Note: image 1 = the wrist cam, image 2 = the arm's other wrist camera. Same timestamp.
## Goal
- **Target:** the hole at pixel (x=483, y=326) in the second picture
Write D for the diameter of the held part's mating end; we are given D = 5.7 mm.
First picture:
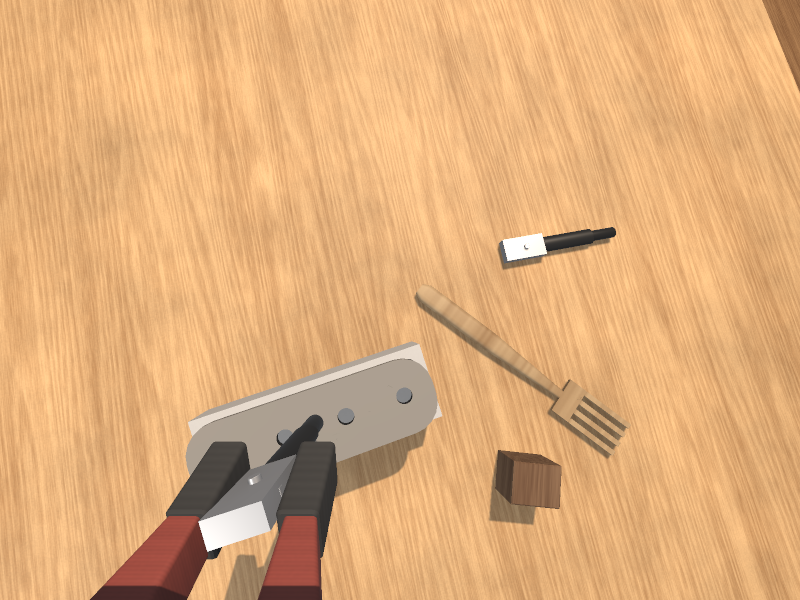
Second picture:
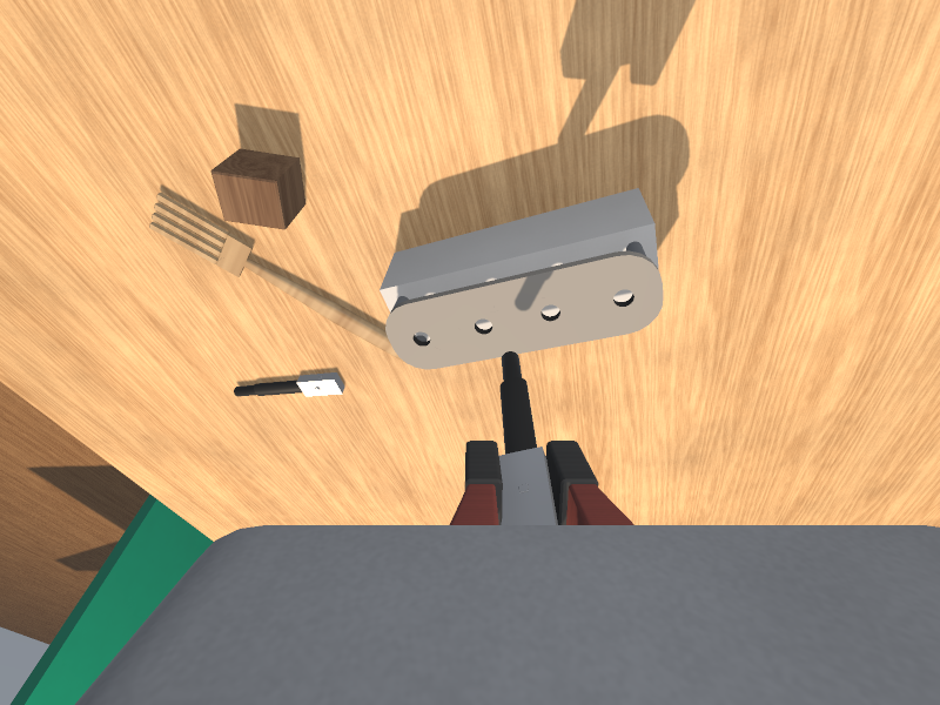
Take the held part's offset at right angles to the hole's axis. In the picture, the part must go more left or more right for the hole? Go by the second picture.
More left
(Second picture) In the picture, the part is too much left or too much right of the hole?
Too much right
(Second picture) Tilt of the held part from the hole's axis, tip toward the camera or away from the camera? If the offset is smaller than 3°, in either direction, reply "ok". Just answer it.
ok
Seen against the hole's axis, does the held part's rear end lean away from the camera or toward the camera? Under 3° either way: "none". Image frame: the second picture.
none
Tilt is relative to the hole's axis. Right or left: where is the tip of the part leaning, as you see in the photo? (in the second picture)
left
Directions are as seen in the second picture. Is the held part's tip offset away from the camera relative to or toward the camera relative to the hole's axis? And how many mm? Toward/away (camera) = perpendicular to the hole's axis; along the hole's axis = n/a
away, 1.1 mm
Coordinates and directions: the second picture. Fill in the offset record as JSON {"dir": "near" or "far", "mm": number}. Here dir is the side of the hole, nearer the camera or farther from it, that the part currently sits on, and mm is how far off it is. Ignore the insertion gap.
{"dir": "far", "mm": 1.1}
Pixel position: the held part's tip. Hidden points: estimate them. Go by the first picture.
(315, 422)
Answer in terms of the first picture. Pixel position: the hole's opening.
(346, 416)
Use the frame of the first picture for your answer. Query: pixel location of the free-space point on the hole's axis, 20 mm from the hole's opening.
(344, 431)
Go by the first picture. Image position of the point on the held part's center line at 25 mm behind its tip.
(295, 448)
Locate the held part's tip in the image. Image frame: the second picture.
(510, 358)
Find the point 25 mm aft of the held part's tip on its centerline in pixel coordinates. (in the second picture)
(516, 412)
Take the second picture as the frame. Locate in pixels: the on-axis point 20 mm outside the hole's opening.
(477, 362)
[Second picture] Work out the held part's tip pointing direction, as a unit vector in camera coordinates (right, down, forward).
[0.00, -0.59, 0.81]
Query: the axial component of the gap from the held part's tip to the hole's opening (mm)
14.5 mm
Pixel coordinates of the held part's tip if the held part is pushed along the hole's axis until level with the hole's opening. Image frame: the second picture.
(512, 332)
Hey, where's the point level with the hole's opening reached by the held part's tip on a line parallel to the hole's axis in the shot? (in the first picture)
(319, 412)
